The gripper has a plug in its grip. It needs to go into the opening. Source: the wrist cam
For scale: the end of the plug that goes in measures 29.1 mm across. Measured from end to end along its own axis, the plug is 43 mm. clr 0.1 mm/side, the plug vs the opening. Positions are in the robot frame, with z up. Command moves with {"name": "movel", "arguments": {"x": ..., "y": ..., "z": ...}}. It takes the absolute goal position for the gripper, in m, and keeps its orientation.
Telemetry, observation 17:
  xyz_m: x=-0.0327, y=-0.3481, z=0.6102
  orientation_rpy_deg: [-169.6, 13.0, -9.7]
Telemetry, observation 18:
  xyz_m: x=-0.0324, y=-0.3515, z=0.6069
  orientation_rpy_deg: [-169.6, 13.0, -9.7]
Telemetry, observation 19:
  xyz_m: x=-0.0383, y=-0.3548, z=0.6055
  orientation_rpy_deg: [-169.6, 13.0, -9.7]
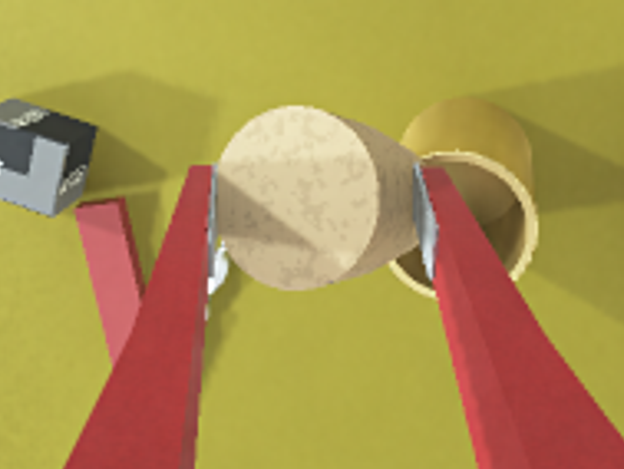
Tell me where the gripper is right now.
x=-0.0383, y=-0.3548, z=0.6055
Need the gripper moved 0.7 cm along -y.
{"name": "movel", "arguments": {"x": -0.0383, "y": -0.3618, "z": 0.6055}}
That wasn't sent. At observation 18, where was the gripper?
x=-0.0324, y=-0.3515, z=0.6069
